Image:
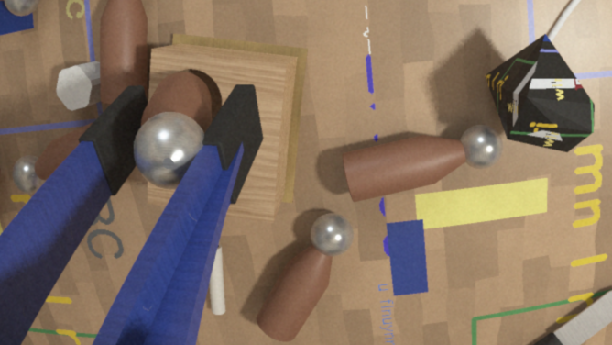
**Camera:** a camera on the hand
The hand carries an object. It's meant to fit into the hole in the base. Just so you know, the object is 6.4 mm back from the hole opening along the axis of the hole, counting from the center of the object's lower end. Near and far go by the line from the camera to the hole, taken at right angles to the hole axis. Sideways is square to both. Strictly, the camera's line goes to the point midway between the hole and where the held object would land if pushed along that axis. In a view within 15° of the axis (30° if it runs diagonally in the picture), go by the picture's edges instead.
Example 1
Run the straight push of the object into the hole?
No. Tilt the object's rear end 10° up in the image and 14° away from the camera, pivoting on its leading end. Move the object 2 mm down in the image and 1 mm toward the camera. Then push it straight in.

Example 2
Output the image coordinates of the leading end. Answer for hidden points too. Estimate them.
(182, 101)

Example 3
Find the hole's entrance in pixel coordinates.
(191, 101)

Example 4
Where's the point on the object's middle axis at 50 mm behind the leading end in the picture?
(175, 132)

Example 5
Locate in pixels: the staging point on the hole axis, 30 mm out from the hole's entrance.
(167, 114)

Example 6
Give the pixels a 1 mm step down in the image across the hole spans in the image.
2.2

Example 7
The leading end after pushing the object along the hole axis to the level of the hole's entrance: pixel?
(187, 98)

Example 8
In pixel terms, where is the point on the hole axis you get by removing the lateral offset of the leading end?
(187, 104)
